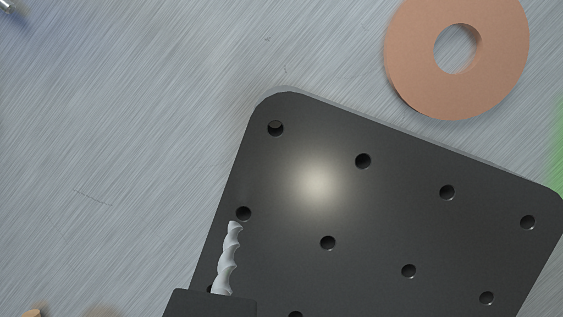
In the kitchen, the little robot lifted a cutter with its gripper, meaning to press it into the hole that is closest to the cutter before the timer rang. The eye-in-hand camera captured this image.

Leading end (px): [236, 225]

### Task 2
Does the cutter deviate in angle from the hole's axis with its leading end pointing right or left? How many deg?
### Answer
0.0 degrees

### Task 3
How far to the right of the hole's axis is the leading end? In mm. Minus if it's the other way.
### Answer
-1.4

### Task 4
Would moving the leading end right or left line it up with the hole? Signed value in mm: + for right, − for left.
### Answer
1.4
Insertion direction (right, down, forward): [-0.02, -0.22, 0.97]
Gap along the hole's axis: 8.9 mm
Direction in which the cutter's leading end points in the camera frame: [-0.02, -0.22, 0.97]
